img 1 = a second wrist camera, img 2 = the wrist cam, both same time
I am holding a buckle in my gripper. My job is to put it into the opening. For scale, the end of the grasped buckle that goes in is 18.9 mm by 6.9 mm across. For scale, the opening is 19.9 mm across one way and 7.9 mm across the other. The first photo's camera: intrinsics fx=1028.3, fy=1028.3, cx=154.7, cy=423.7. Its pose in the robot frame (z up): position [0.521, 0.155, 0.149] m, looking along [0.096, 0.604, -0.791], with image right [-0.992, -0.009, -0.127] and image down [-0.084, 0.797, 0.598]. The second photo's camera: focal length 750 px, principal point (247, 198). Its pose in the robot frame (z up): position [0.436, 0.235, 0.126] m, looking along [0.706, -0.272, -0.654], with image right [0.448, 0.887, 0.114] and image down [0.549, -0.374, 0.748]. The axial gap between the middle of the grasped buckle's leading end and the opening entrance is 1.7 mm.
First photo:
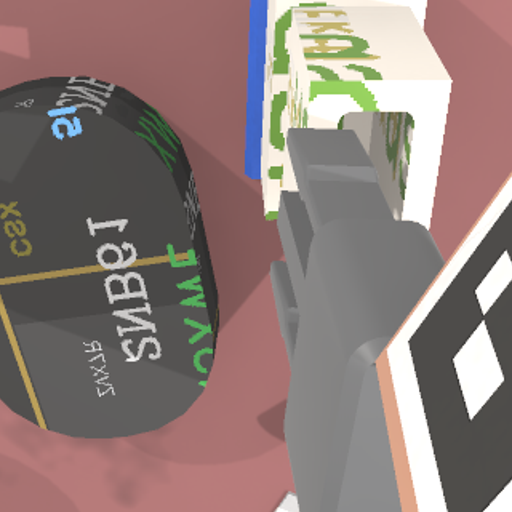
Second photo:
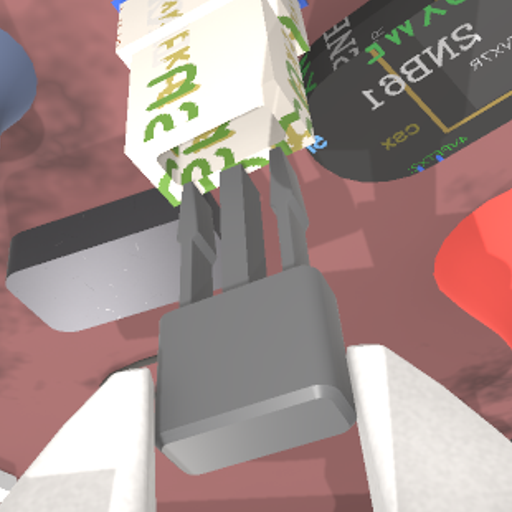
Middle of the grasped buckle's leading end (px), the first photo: (310, 206)
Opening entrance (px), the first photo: (367, 201)
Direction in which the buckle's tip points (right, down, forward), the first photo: [-0.02, -0.60, 0.80]
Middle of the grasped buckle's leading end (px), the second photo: (239, 180)
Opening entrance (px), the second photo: (220, 147)
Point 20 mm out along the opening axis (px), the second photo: (227, 243)
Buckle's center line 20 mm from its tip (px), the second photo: (245, 273)
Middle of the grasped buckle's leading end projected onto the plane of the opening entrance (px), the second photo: (238, 173)
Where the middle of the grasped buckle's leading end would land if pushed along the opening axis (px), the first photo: (309, 199)

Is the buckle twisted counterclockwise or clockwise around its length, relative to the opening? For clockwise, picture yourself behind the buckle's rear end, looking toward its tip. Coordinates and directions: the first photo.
Clockwise

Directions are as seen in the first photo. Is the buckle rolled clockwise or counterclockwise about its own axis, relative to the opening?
Clockwise

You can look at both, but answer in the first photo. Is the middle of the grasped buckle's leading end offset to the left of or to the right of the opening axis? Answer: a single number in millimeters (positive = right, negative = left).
-6

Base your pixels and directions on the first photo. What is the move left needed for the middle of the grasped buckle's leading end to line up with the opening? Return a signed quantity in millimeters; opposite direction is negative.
-6

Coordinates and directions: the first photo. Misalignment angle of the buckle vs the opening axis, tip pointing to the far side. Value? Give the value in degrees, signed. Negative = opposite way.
-1

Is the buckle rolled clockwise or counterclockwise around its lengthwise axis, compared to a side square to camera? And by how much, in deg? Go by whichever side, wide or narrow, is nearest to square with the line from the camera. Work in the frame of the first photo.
24° clockwise

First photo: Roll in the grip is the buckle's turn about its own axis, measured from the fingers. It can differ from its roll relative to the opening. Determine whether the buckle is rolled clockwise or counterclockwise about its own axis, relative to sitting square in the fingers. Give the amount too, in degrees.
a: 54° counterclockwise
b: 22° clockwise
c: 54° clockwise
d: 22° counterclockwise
d

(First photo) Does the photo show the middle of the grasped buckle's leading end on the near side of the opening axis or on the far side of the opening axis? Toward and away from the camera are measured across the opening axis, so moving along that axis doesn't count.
Near side

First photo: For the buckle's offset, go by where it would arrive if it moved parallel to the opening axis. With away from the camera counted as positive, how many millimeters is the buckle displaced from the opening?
-2 mm
